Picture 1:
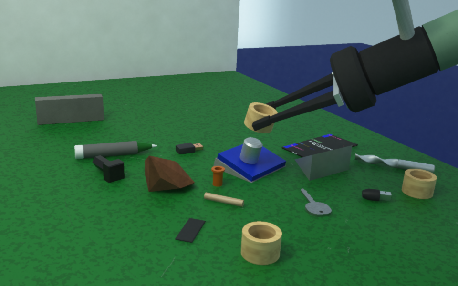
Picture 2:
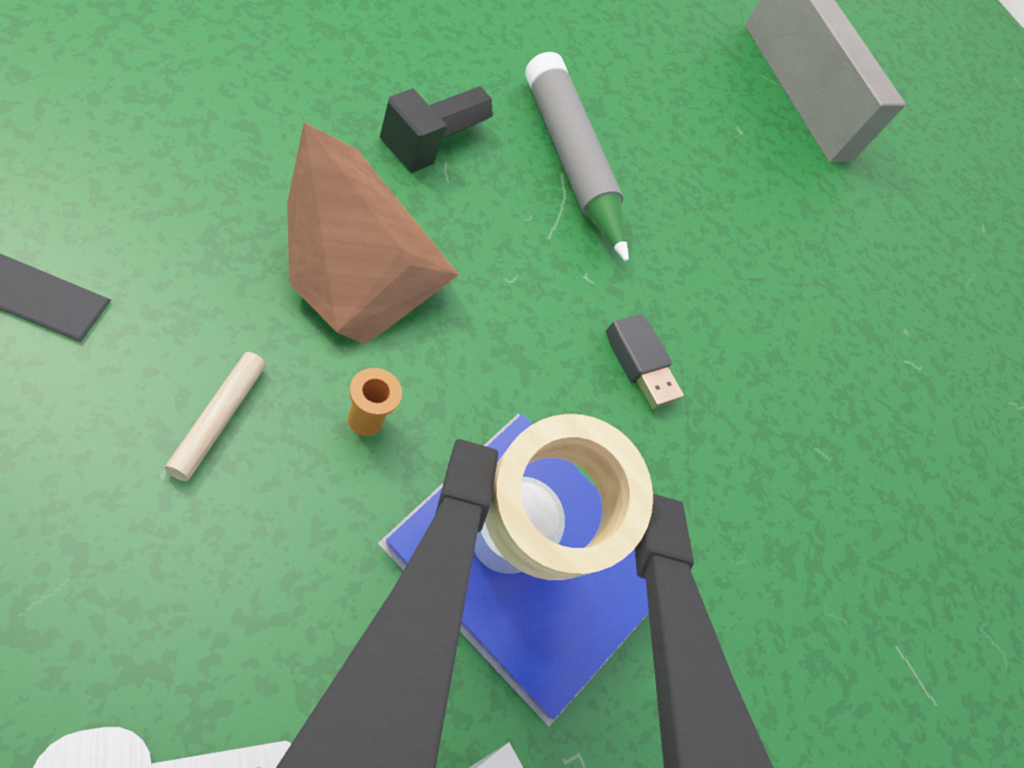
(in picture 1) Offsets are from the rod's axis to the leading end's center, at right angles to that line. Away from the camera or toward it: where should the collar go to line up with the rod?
Toward it
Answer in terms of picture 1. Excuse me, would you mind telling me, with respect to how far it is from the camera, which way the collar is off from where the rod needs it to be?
Too far from the camera
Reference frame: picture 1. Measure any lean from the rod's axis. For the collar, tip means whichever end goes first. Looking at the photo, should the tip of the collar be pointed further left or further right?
It should be pointed further right.
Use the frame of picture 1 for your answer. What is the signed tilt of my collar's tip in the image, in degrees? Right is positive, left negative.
-3°
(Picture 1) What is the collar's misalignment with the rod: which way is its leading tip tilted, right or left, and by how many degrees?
Left, 3 degrees
